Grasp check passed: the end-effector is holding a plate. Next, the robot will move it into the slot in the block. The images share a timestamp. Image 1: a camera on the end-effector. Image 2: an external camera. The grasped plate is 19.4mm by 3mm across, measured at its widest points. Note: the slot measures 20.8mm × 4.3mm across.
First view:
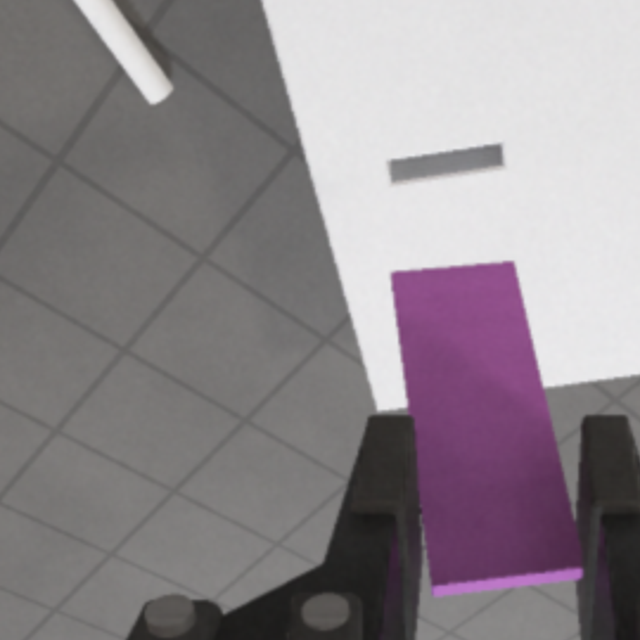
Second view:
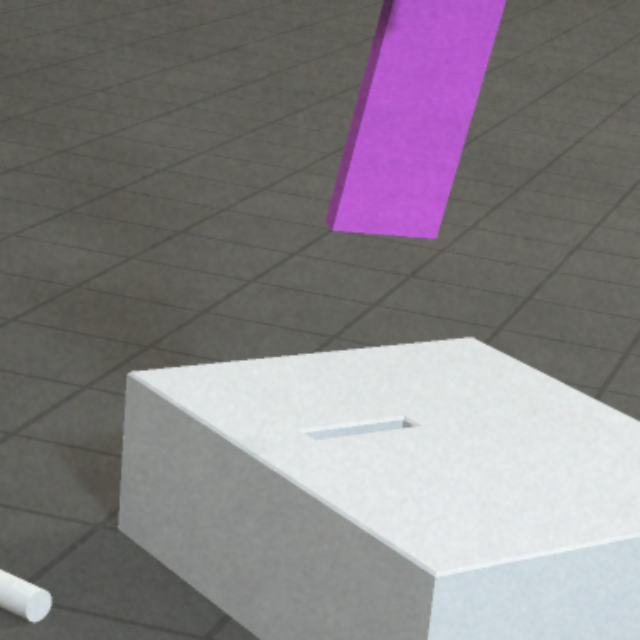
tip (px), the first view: (452, 272)
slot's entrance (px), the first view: (445, 164)
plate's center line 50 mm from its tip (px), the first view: (501, 543)
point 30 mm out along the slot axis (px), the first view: (451, 256)
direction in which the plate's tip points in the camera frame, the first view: [-0.15, -0.83, 0.54]
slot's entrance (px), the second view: (361, 427)
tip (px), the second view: (381, 231)
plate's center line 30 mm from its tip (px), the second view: (429, 58)
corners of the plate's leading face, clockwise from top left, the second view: (324, 223), (428, 231), (435, 239), (332, 231)
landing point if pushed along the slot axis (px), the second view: (360, 427)
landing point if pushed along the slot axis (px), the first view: (445, 164)
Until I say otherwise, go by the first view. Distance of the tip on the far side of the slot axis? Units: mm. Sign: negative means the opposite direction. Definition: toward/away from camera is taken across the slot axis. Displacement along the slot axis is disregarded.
0.0
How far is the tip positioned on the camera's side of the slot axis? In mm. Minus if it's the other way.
0.0
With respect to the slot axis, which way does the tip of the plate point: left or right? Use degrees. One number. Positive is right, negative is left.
-5
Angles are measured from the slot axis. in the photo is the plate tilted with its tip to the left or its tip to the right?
left
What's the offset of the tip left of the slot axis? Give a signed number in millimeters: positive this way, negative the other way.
0.1
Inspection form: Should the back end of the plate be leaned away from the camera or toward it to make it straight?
The back end should be leaned 10° toward the camera.
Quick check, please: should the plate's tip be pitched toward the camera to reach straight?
No
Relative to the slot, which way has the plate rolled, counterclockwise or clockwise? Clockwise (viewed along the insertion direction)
clockwise
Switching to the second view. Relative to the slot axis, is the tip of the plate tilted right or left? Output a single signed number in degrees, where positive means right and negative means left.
-9
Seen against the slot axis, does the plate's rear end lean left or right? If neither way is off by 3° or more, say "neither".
right
